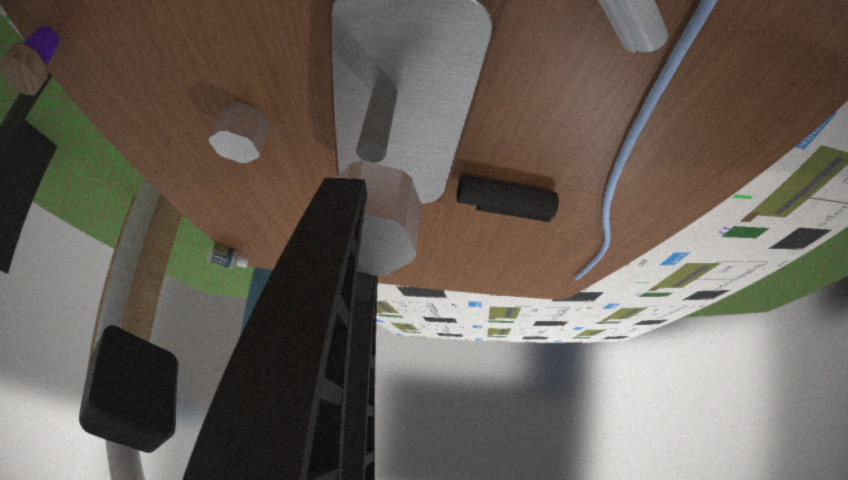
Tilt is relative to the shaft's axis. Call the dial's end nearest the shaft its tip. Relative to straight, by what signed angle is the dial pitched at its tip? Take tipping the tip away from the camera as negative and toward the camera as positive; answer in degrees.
-8°

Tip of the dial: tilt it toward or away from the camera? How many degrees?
Toward, 8°

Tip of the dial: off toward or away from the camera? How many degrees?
Away, 8°

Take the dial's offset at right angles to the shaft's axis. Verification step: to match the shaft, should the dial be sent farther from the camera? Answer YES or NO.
NO

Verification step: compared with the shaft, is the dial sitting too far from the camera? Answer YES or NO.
YES

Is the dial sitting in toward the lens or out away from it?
out

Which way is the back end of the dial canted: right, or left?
It's canted left.

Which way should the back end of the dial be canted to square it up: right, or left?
It should be canted right.

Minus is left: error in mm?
4 mm

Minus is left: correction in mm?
-4 mm

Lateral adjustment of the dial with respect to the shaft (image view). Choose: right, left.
Left
